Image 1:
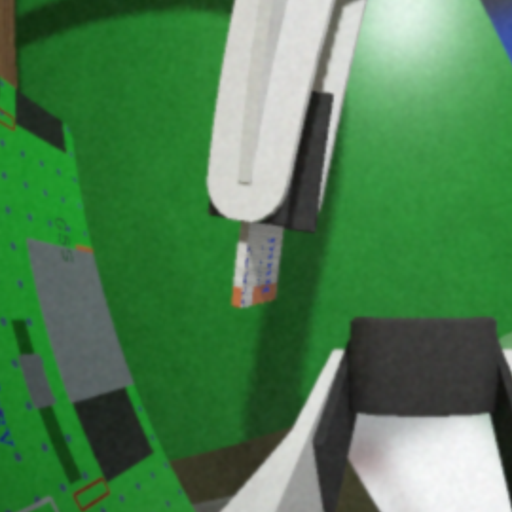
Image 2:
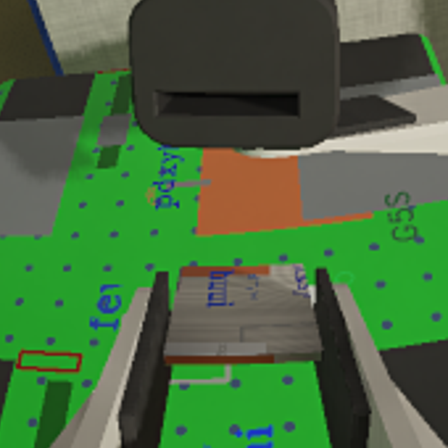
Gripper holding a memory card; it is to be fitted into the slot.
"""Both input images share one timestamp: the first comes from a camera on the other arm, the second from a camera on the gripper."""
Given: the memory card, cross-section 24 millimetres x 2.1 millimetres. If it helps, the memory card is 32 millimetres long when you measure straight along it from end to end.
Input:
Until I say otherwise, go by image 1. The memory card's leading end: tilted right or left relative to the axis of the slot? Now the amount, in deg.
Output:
Left, 3.2 degrees
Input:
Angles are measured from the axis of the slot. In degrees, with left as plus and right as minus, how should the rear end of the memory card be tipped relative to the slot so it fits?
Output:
+3.2°
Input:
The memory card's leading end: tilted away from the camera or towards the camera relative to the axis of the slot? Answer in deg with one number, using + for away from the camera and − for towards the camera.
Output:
9.5
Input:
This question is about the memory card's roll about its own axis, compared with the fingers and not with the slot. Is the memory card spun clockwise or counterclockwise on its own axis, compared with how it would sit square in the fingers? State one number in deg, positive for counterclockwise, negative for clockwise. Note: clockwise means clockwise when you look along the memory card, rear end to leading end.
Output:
0.0
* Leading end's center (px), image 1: [255, 302]
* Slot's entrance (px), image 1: [396, 318]
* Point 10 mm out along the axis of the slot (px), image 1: [397, 277]
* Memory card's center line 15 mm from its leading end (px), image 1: [262, 242]
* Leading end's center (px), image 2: [241, 270]
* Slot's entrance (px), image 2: [225, 105]
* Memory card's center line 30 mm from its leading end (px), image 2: [243, 352]
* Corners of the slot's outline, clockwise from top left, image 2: [155, 92], [297, 93], [297, 117], [157, 115]
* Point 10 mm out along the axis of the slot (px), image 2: [216, 122]
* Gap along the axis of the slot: 1.9 mm
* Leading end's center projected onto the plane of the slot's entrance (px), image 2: [243, 265]
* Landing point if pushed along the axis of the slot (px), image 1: [255, 310]
